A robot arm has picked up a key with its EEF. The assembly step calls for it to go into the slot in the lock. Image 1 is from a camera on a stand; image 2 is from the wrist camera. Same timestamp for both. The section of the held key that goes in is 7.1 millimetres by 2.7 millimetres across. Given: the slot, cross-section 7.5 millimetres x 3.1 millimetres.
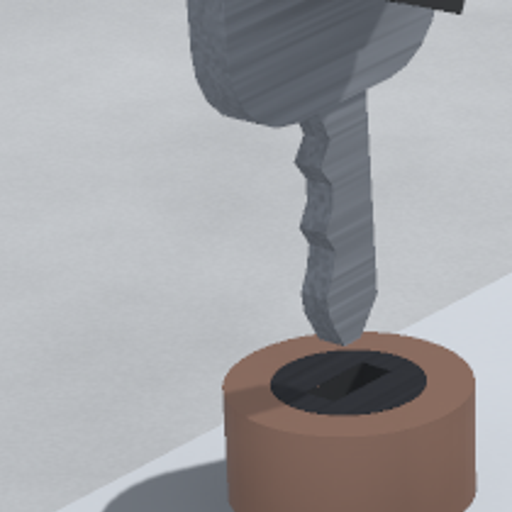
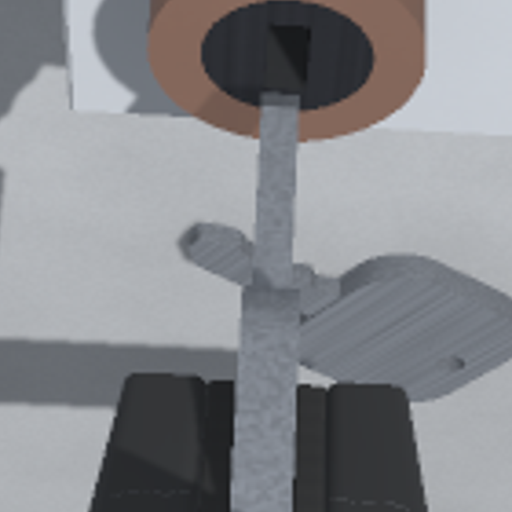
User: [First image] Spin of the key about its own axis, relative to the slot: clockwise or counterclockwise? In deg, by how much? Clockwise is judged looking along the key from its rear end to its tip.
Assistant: 1° counterclockwise
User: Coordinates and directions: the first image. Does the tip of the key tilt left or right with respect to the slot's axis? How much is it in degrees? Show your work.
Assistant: Tip at (339,338)
20 mm back along its center line: (325,108)
If it were straight, that would be at (332,107)
The difference has a component of 6.5 px left
At about 12.59 px/mm, that's 6.5 / 12.59 = 0.5 mm
Its rear end leans asin(0.5 / 20) = 1° that way, so its tip points right
Answer: 1° right
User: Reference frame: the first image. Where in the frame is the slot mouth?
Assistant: (348,382)
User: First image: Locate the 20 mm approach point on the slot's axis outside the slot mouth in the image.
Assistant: (341,154)
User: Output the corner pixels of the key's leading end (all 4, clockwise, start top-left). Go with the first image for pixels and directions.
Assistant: (319,339), (335,330), (360,337), (344,346)
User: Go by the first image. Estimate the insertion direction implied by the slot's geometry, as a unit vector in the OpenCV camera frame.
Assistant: [0.04, 0.88, 0.47]
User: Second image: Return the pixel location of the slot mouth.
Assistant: (287,57)
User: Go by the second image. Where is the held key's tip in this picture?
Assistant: (280,102)
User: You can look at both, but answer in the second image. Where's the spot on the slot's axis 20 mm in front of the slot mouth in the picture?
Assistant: (282,280)
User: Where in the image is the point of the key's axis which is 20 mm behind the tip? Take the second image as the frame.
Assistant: (269,334)
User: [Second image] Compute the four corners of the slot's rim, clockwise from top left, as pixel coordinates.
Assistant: (269,23), (311,26), (305,89), (264,87)
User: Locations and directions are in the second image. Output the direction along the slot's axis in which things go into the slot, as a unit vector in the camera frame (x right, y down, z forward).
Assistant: [-0.01, -0.88, 0.47]
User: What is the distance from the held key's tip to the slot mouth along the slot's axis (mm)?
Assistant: 4.0
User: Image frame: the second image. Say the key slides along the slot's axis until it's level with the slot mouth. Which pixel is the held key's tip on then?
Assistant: (281,60)
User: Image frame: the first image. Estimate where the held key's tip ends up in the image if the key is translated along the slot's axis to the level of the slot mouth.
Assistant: (341,382)
